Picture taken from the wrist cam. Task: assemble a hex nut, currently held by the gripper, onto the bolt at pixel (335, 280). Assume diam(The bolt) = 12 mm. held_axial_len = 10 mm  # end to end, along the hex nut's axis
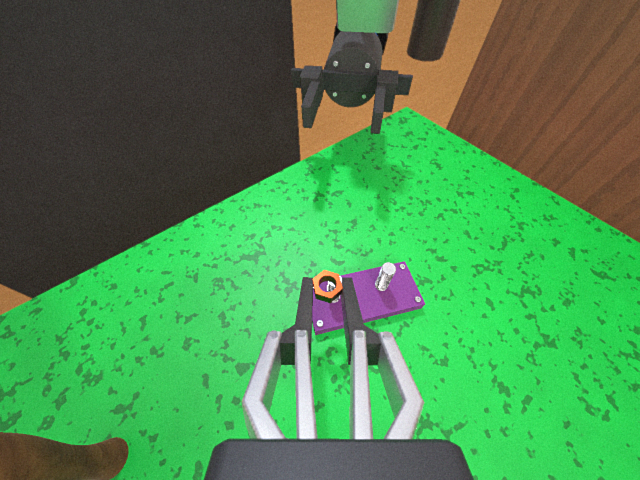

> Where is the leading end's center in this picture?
(327, 289)
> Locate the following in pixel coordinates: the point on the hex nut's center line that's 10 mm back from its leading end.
(327, 283)
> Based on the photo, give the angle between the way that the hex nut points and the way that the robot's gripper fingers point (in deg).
61.1°
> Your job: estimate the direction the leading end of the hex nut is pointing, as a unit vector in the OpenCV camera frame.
[-0.01, 0.56, 0.83]
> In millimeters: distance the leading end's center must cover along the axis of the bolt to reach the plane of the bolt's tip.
16 mm
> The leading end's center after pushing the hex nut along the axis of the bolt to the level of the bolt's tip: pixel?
(326, 297)
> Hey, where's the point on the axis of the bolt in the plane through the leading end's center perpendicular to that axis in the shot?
(336, 271)
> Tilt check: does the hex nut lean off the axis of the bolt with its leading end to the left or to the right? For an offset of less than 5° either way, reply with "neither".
neither
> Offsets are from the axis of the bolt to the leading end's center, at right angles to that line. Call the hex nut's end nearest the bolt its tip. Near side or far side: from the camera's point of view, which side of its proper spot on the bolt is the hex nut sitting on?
Near side
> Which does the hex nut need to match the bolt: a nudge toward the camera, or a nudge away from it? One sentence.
It needs a nudge away from the camera.
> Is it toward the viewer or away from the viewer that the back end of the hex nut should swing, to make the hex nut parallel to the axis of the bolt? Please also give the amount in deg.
0.0°
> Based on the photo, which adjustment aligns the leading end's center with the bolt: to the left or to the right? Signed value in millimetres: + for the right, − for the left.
6
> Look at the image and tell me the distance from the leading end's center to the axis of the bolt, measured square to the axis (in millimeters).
17 mm
